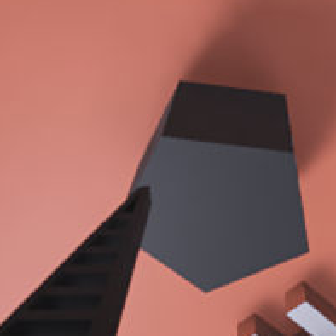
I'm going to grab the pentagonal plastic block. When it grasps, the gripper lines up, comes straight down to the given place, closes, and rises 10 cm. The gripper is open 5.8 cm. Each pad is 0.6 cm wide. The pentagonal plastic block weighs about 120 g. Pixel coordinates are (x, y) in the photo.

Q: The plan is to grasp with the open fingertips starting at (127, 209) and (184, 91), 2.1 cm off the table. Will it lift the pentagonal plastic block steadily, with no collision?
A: Yes
